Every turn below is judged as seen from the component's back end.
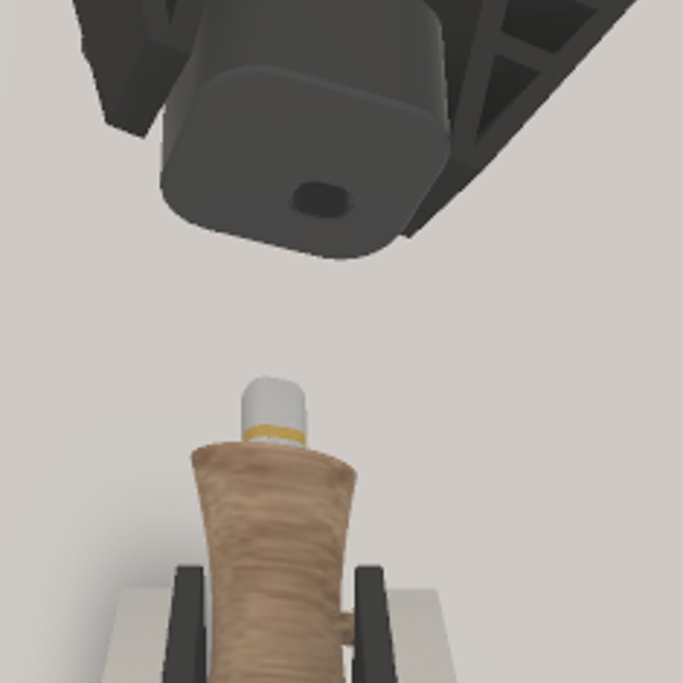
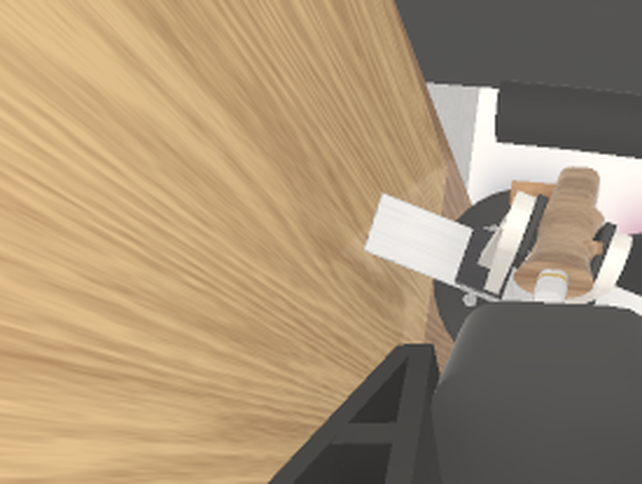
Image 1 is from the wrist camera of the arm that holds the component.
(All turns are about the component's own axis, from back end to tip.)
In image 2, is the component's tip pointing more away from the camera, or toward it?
toward
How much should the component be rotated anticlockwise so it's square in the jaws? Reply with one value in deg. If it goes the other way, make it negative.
18
